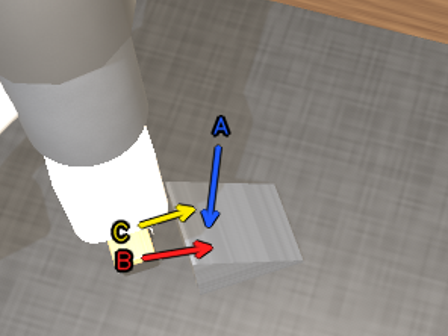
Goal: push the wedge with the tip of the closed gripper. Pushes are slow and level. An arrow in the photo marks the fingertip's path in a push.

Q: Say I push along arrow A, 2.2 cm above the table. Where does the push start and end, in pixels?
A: From (218, 147) to (208, 224)

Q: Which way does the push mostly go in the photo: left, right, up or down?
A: down

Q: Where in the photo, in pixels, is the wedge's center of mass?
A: (221, 233)

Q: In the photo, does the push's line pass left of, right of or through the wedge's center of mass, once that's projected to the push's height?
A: Left of it

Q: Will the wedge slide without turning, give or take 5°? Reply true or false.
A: false
